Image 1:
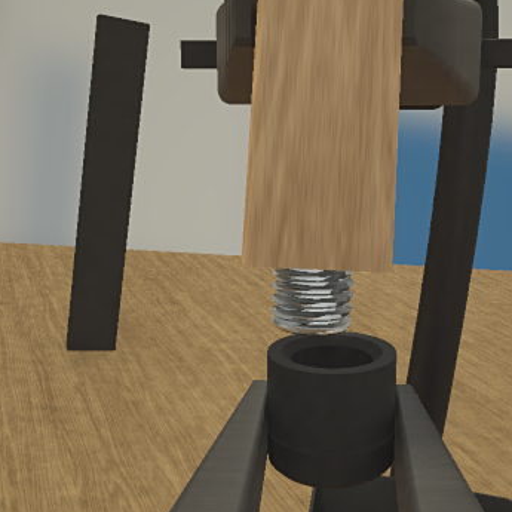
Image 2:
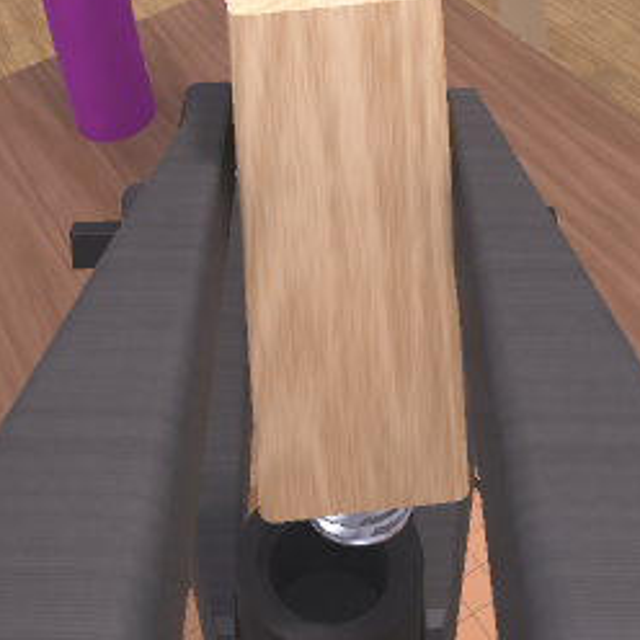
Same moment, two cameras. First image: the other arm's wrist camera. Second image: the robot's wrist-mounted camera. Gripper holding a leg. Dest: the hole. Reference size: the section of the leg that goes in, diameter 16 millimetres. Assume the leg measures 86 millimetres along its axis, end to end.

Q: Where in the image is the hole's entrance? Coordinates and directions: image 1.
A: x=331, y=350

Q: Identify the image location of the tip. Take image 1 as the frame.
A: x=311, y=324

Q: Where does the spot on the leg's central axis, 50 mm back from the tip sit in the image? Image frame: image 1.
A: x=324, y=60

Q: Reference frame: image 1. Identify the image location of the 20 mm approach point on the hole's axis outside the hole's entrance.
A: x=332, y=253

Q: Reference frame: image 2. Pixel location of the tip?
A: x=357, y=498

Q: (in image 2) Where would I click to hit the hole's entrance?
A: x=329, y=557

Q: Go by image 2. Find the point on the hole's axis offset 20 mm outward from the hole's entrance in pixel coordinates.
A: x=329, y=452

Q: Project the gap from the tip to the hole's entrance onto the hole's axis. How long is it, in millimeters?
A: 6.6 mm

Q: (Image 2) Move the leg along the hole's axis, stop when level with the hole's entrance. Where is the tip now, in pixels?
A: x=357, y=531

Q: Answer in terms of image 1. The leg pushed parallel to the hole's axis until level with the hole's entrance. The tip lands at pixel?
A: x=310, y=356

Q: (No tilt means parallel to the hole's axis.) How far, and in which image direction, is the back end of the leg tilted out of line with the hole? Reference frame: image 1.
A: 2.8° to the right

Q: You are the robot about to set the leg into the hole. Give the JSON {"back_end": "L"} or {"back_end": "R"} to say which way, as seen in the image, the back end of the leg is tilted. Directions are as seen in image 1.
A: {"back_end": "R"}

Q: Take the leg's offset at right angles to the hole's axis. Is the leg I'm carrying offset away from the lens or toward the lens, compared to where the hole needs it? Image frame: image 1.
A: It's offset toward the lens.

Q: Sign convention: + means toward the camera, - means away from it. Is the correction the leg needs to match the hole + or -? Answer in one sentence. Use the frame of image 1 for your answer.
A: The correction is -.

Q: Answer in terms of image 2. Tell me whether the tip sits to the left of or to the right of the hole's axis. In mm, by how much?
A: right, 3.9 mm
